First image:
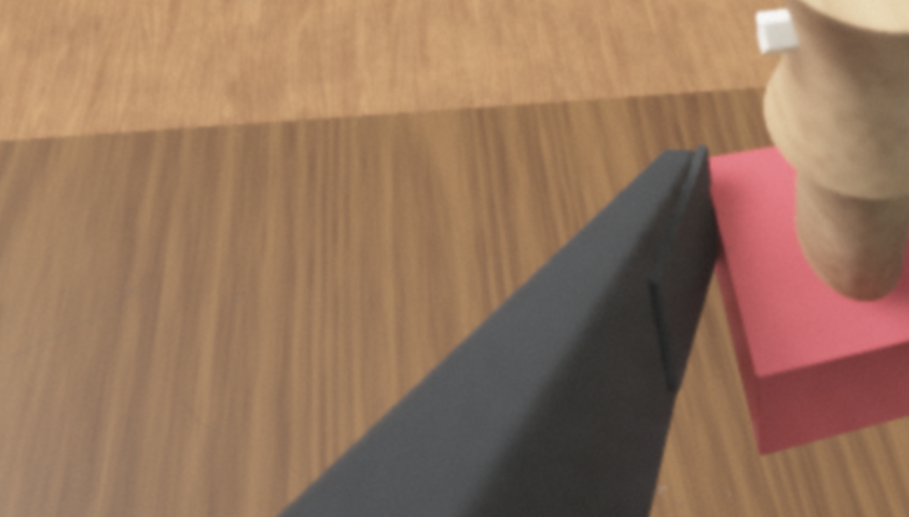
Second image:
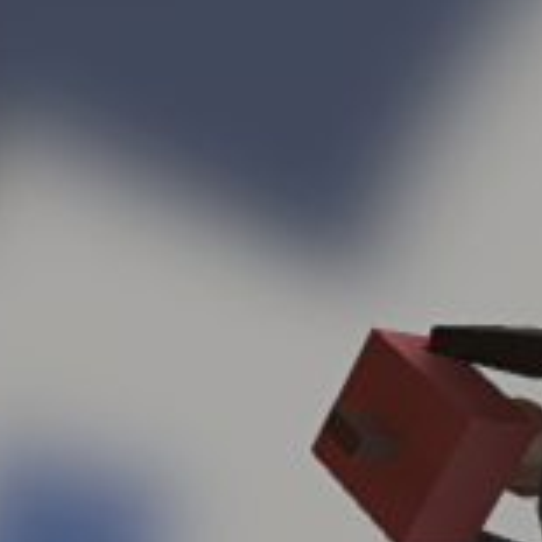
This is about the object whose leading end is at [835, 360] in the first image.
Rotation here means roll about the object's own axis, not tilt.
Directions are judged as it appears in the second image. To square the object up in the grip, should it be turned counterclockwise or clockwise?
Counterclockwise
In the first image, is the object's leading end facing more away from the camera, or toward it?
Away
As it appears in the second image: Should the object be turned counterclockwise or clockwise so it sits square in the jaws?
Counterclockwise
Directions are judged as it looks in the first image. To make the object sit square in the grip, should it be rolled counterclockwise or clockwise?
Clockwise
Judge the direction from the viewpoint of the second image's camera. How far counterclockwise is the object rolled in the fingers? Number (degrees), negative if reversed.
-20
